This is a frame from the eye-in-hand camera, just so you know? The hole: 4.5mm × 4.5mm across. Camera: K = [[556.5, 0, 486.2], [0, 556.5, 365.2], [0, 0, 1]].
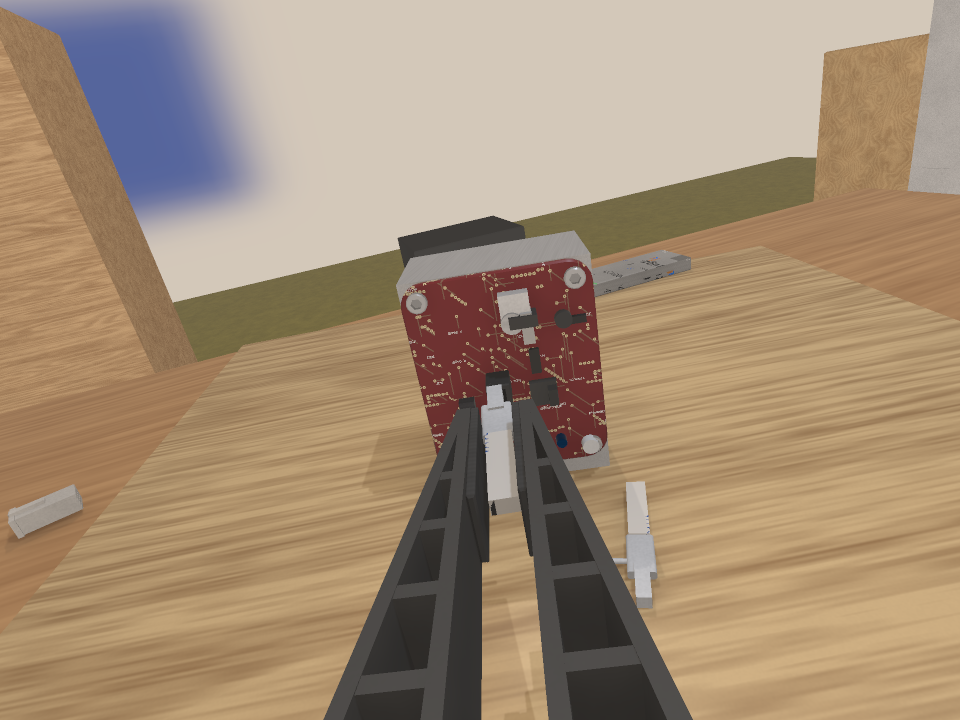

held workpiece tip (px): (494,391)
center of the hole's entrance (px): (499,396)
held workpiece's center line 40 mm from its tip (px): (503,483)
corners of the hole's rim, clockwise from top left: (490,391), (505,388), (507,401), (493,403)
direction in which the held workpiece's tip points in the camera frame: [-0.03, -0.41, 0.91]
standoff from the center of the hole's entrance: 22 mm
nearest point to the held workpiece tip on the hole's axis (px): (500,433)
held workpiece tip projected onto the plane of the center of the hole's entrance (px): (494,358)

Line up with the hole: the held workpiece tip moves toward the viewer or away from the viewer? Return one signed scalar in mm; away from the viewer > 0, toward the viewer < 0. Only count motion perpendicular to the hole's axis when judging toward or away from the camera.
13

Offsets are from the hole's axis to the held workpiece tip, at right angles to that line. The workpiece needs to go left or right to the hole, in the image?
Right

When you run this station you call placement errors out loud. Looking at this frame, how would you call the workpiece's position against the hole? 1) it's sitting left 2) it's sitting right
1

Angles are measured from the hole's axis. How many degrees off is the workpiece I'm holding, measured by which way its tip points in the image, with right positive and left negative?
-1.9°

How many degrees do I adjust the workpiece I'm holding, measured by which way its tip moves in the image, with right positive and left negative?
1.9°

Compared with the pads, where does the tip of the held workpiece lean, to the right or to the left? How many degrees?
left, 1.9°
